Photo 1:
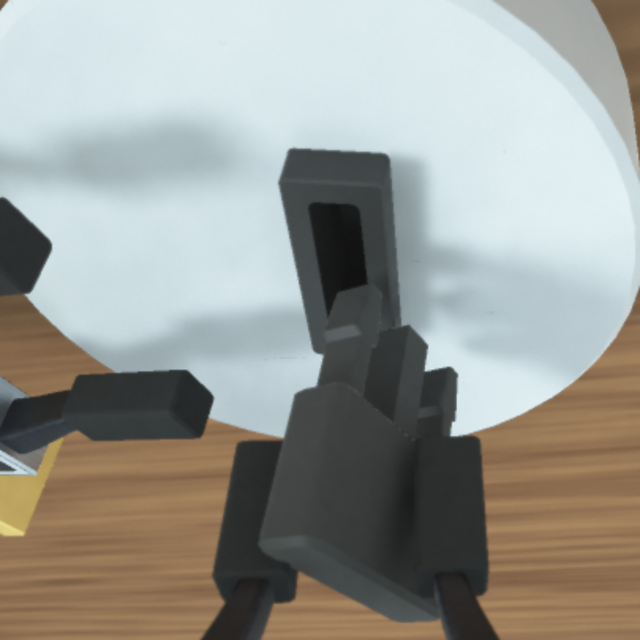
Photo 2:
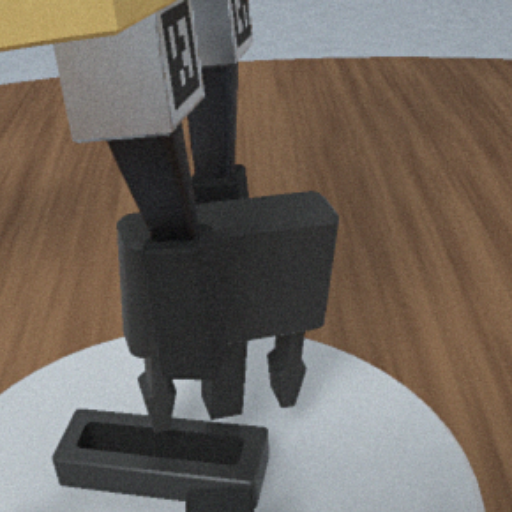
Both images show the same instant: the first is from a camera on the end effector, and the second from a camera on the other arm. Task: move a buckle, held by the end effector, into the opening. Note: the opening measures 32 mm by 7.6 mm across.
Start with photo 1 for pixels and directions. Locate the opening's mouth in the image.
(344,280)

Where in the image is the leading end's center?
(401,336)

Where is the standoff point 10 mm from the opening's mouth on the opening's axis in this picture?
(334,327)

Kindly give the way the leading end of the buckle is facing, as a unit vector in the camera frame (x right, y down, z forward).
[0.09, -0.84, 0.53]

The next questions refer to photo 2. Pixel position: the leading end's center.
(221,406)

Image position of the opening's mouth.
(159,442)

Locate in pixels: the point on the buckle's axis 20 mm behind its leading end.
(225,326)

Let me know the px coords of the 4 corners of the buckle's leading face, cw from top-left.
(145,407), (284,381), (296,405), (154,433)

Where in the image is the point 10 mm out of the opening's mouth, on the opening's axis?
(153,403)

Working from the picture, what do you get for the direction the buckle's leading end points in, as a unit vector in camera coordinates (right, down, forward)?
[-0.01, 0.69, 0.73]

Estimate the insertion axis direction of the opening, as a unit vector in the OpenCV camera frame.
[0.08, 0.73, 0.68]

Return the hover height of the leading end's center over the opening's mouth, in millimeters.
2

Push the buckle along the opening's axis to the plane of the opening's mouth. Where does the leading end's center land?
(222,415)

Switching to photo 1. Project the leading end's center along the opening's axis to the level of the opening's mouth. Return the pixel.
(403,325)

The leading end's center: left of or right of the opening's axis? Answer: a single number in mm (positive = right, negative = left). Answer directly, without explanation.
11

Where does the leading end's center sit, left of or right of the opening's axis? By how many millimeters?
11 mm right

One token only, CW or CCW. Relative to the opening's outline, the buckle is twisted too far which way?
CCW

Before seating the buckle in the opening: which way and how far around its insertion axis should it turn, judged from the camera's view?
clockwise 28°

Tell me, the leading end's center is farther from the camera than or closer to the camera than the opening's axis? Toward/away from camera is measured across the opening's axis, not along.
farther

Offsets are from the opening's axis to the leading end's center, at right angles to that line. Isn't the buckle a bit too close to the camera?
No

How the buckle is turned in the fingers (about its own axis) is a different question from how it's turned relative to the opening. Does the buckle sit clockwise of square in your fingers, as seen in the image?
No

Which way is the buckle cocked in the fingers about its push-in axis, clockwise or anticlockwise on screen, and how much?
anticlockwise, 29°

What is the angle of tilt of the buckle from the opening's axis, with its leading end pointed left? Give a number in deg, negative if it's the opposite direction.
-1

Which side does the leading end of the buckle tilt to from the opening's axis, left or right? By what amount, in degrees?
1° right

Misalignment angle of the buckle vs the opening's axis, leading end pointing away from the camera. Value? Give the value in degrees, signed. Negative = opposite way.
-6

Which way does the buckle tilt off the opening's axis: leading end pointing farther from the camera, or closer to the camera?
closer

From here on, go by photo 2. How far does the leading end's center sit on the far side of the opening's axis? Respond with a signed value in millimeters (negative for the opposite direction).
5

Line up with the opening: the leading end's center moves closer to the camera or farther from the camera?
closer
